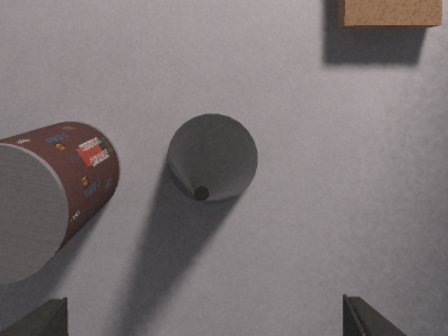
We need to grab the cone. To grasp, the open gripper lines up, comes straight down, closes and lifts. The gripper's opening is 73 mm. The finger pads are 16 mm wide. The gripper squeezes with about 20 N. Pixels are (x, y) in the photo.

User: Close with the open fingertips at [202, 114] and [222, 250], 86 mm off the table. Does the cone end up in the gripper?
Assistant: Yes.
